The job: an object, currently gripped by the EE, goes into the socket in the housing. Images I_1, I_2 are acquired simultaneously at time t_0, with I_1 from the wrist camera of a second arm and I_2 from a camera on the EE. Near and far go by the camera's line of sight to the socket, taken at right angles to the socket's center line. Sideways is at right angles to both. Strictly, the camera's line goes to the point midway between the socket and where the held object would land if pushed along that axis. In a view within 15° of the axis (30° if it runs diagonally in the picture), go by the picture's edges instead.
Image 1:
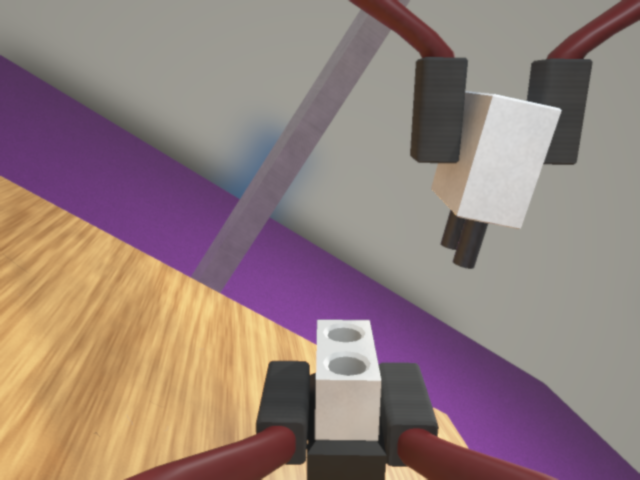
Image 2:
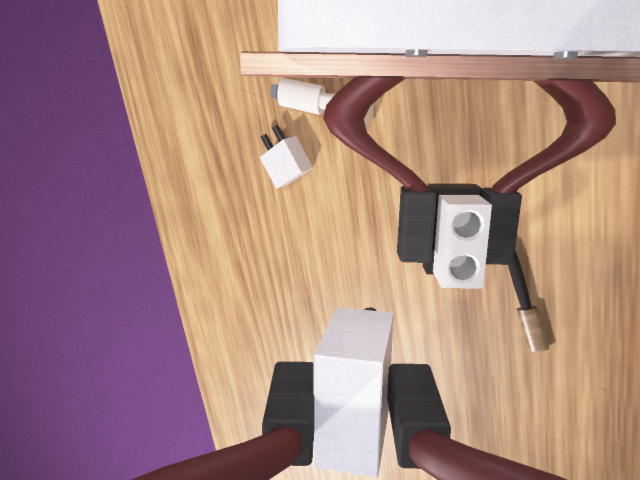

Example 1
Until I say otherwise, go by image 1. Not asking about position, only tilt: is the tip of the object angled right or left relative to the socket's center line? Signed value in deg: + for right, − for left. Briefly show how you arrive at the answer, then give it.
Tip at (456, 255)
30 mm back along its center line: (497, 122)
If it were straight, that would be at (469, 118)
The difference has a component of 28.5 px right
At about 4.98 px/mm, that's 28.5 / 4.98 = 5.7 mm
Its rear end leans asin(5.7 / 30) = 11° that way, so its tip points left
Final answer: -11
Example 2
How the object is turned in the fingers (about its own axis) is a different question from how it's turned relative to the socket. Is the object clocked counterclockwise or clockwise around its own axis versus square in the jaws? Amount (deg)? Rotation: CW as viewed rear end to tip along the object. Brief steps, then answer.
Across its tip, its midline runs from (446, 253) to (465, 256)
Square in the fingers, that would run from (446, 253) to (465, 256)
So it's rolled about 0°
Final answer: 0°
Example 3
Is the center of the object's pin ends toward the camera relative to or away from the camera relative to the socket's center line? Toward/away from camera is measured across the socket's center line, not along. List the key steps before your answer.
Image 1: tip at (456, 255), socket at (345, 346)
Image 2: tip at (369, 337), socket at (465, 247)
Let g be the gap along the axis, d the offset away from image 1's camera, and s the offset to the right in image 1
s ≈ 21.5 mm
In image 1 it looks 21.3 mm out along the axis: 0.88 g + 0.48 d - 0.06 s = 21.3
In image 2 it looks -32.9 mm across the axis (right is positive): -0.78 d - 0.62 s = -32.9
Solving: g = 12.0 mm, d = 25.1 mm
Final answer: Away
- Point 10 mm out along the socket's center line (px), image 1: (347, 299)
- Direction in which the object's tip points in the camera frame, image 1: [-0.20, 0.93, 0.30]
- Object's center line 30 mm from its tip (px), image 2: (350, 404)
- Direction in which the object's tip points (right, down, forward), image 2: [0.22, -0.26, 0.94]
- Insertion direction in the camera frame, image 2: [0.03, -0.29, 0.96]
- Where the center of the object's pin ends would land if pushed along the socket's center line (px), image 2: (366, 317)
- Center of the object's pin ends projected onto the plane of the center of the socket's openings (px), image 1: (451, 304)
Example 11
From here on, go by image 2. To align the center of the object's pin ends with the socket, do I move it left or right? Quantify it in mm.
Right, 31.8 mm
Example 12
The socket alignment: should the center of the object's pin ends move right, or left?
Right
